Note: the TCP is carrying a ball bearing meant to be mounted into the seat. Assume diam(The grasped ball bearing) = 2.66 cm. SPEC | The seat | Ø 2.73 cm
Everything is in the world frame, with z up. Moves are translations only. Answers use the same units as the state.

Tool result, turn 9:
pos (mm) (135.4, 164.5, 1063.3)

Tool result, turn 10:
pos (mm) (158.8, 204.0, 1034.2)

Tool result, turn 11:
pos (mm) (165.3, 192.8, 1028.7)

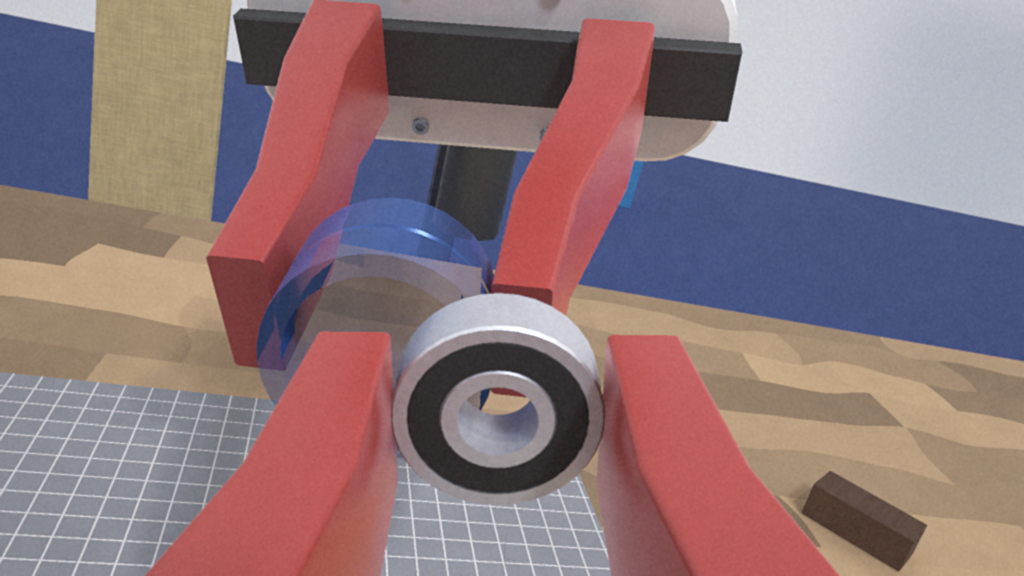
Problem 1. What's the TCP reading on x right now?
165.3 mm
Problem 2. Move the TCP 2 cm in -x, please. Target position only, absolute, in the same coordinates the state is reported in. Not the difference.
(145.3, 192.8, 1028.7)
